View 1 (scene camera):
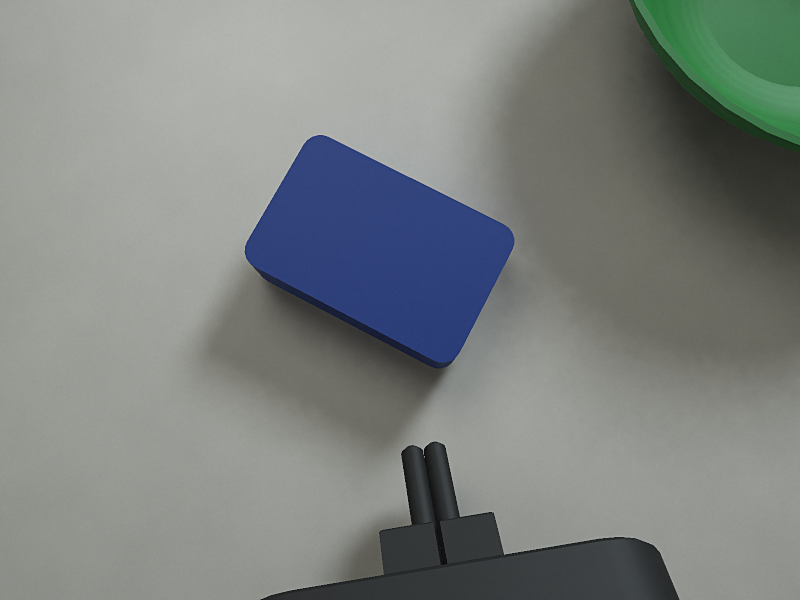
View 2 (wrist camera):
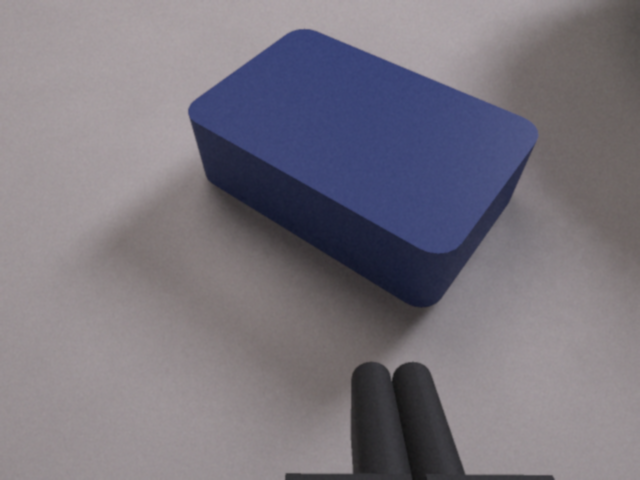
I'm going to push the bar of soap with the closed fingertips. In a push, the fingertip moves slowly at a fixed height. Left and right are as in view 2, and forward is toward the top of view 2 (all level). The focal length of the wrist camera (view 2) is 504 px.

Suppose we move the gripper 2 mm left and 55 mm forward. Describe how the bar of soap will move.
It slides, and turns counterclockwise by about 10° (seen from above).

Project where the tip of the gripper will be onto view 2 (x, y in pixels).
(365, 203)

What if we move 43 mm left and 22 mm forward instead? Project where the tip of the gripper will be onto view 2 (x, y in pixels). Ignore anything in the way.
(203, 311)

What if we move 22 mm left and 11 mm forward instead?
(289, 352)

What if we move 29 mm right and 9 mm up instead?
(540, 386)

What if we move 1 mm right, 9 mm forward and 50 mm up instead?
(425, 223)

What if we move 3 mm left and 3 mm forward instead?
(372, 387)

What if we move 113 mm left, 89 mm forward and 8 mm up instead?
(1, 107)
